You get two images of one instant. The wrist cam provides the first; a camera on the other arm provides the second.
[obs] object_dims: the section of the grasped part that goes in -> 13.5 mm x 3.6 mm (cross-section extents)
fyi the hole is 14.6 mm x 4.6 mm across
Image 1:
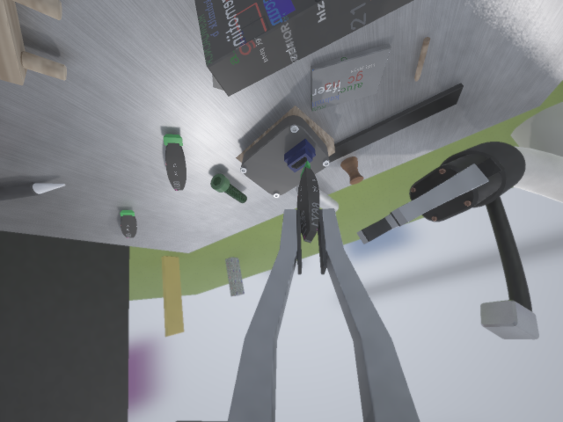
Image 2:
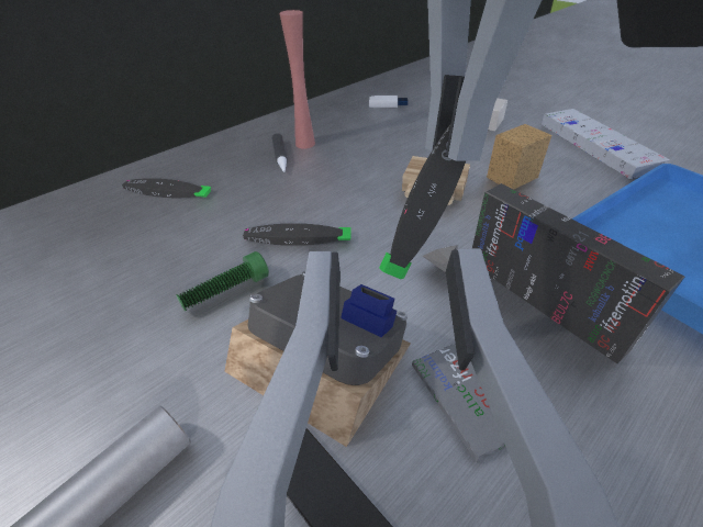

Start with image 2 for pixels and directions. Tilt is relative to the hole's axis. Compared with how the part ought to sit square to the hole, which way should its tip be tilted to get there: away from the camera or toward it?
Away from the camera
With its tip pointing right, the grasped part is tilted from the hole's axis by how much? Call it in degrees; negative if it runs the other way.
-11.6
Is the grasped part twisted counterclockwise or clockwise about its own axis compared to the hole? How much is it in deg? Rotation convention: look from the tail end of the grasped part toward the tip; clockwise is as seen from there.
28.4 degrees counterclockwise
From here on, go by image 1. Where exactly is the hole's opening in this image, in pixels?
[299, 163]
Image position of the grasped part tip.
[305, 168]
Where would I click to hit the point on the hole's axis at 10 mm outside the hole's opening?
[300, 171]
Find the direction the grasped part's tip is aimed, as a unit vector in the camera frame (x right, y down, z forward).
[0.04, -0.59, 0.80]
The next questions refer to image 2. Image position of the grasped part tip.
[391, 274]
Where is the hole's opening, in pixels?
[373, 294]
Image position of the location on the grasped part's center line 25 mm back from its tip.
[414, 228]
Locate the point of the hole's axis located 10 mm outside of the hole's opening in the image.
[377, 276]
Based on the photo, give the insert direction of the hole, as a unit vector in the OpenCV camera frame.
[-0.18, 0.91, 0.38]
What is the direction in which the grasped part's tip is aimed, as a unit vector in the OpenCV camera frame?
[-0.40, 0.88, 0.26]
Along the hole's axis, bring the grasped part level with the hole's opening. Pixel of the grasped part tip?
[385, 298]
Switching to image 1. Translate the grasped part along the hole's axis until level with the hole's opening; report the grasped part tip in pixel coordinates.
[305, 158]
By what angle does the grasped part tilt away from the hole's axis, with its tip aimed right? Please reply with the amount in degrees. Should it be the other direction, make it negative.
0.0
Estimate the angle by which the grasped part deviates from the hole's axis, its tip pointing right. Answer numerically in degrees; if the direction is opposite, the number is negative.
0.0
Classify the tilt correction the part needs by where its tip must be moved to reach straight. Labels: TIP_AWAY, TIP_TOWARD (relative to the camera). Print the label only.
TIP_TOWARD
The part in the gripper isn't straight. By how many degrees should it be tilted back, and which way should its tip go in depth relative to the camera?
13.9°, tip toward the camera
